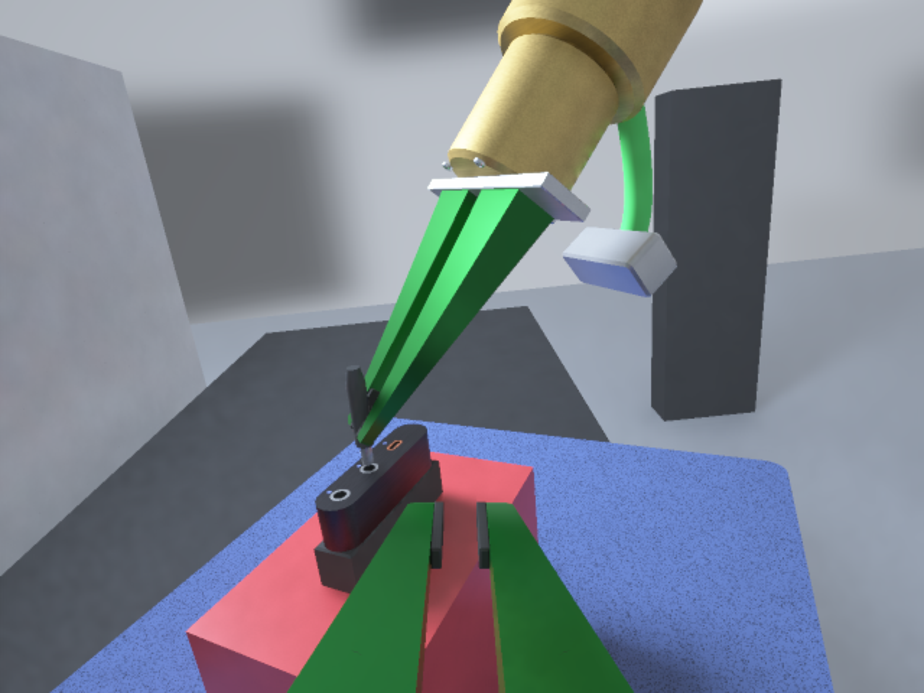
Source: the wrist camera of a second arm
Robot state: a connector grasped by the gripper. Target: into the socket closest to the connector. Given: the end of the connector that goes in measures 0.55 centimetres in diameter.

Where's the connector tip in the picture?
x=368, y=463

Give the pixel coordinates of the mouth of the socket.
x=369, y=468

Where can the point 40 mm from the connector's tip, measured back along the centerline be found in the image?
x=356, y=387

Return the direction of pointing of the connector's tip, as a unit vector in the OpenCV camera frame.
[0.08, 0.93, 0.35]

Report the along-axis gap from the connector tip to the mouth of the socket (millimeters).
2.4 mm

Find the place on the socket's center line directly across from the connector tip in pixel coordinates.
x=368, y=463

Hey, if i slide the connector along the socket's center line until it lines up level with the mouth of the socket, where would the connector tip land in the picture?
x=369, y=468

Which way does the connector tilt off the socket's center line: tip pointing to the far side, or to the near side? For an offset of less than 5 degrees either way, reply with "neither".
neither

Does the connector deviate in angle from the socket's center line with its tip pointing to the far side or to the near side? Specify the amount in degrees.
Far side, 2.5 degrees
